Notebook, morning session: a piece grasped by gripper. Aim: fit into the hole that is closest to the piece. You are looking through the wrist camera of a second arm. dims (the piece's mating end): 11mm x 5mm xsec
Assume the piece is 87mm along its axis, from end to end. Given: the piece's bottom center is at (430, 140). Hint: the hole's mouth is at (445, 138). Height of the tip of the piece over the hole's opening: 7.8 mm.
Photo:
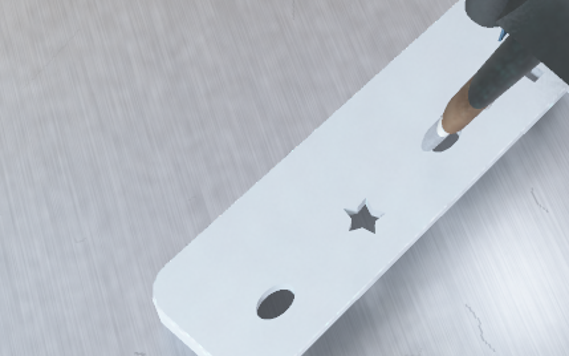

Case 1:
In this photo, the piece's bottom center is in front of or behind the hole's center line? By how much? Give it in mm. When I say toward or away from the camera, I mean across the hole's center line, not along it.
7.8 mm in front
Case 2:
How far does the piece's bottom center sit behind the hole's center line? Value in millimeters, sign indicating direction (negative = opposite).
-7.8
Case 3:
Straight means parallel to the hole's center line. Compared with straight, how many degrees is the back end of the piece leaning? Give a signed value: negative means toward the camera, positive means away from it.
-9.2°
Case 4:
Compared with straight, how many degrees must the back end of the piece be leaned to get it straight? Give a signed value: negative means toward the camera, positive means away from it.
+9.2°
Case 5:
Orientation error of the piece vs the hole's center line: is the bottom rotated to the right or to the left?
left
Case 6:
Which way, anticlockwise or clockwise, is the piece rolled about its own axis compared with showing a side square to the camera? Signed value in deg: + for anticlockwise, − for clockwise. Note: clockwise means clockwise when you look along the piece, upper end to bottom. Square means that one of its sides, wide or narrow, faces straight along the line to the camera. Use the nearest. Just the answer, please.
9.8
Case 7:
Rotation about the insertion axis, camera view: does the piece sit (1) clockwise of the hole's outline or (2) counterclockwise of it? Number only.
2
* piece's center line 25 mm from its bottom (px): (468, 102)
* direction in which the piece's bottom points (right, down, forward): [-0.27, 0.11, 0.96]
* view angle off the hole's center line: 38.0°
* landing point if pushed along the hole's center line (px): (426, 156)
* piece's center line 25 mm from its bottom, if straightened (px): (442, 80)
